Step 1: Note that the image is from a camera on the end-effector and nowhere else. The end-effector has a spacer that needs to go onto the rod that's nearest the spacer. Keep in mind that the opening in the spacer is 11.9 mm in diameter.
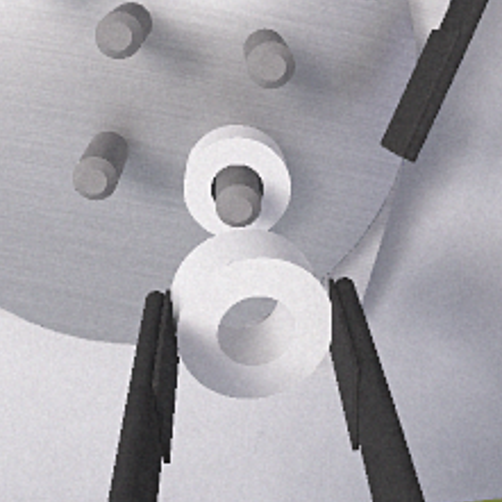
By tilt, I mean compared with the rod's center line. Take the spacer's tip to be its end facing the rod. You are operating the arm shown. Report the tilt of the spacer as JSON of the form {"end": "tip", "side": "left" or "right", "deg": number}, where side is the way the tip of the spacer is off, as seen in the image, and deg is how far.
{"end": "tip", "side": "left", "deg": 7.9}
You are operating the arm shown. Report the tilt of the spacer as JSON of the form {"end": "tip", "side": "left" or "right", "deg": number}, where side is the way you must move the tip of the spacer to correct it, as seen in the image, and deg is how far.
{"end": "tip", "side": "right", "deg": 7.9}
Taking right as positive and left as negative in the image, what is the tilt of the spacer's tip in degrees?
-7.9°
